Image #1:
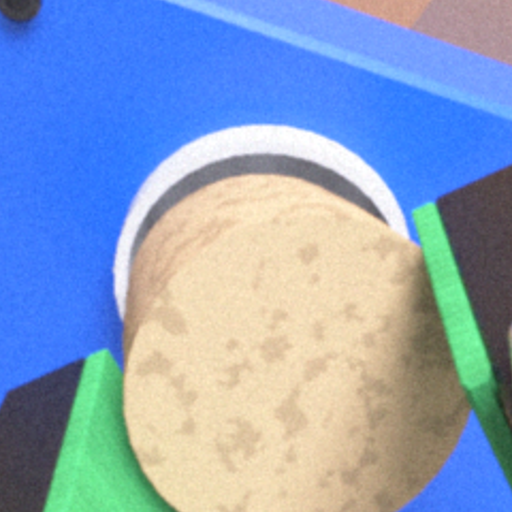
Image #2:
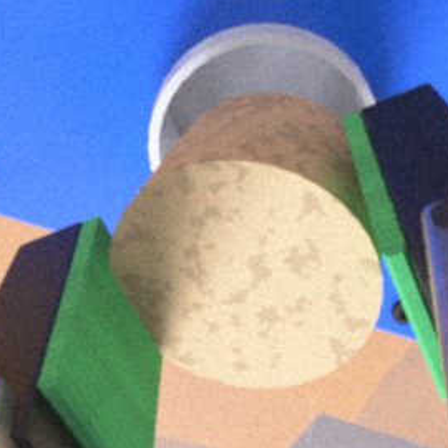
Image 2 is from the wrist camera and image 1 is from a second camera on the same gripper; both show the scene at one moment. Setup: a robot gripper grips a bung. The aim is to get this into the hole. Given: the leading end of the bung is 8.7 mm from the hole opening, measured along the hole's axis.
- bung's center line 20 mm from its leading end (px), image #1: (301, 378)
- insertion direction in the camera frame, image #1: [-0.10, -0.50, 0.86]
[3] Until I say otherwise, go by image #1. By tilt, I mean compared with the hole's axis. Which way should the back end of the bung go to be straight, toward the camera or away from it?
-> Away from the camera, by 6°.
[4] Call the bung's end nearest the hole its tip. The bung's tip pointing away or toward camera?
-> away
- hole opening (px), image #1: (267, 286)
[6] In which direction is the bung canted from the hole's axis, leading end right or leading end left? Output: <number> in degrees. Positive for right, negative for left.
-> -11
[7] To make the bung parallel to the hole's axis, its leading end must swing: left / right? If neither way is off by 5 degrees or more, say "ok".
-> right
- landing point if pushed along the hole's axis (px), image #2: (272, 161)
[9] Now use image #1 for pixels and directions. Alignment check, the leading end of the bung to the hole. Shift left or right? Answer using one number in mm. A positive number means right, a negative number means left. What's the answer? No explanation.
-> 0.8
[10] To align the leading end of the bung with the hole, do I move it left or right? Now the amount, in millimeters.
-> right, 0.8 mm
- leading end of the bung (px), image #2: (275, 187)
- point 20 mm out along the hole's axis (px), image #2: (274, 212)
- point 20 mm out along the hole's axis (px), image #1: (267, 370)
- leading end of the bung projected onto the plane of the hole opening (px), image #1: (260, 271)
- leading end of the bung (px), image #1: (259, 305)
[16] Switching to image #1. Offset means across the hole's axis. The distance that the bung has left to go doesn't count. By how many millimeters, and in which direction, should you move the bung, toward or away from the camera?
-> 1.7 mm away from the camera
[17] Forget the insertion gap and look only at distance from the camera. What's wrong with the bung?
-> Too close to the camera.
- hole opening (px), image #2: (267, 150)
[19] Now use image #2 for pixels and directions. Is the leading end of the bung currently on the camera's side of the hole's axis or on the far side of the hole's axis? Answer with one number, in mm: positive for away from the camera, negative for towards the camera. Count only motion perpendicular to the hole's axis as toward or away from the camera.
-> 1.8
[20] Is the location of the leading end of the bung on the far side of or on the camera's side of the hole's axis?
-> far side
